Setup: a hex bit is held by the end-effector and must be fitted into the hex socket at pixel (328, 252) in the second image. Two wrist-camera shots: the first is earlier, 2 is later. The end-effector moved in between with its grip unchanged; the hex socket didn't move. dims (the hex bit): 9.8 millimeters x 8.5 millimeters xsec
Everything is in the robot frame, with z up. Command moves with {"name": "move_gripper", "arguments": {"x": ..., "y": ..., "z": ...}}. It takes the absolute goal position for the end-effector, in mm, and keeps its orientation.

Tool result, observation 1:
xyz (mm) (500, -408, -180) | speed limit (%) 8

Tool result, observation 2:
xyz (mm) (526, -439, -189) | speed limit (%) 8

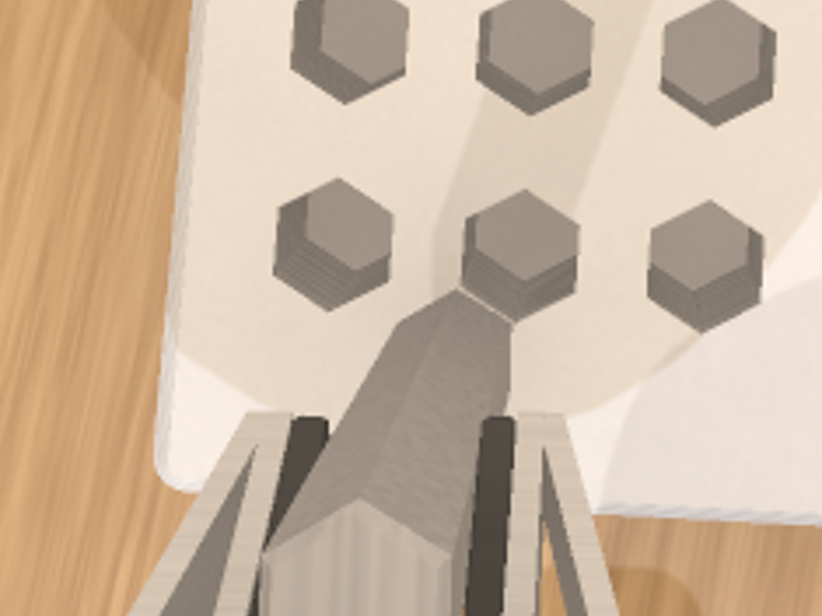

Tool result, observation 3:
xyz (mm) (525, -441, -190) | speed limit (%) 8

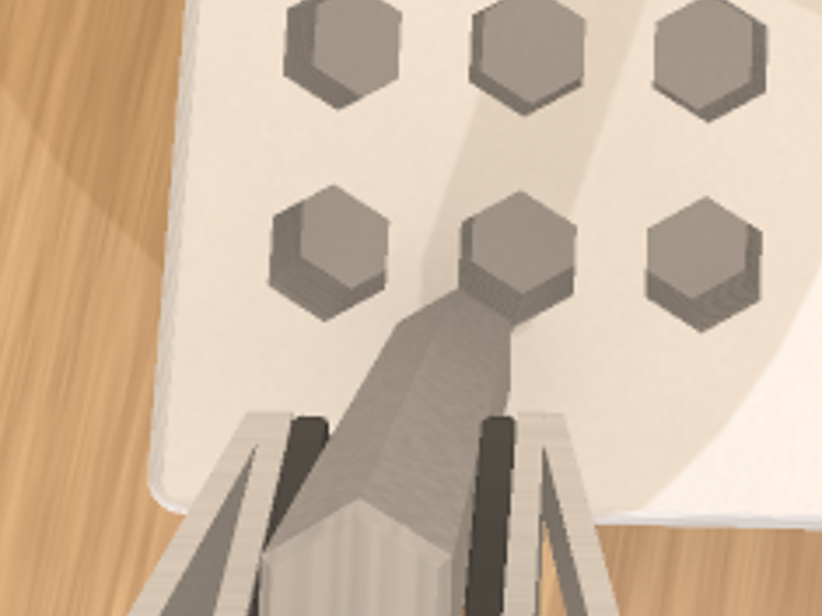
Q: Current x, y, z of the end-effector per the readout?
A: (525, -441, -190)
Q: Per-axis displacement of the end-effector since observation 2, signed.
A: (-1, -2, -1)
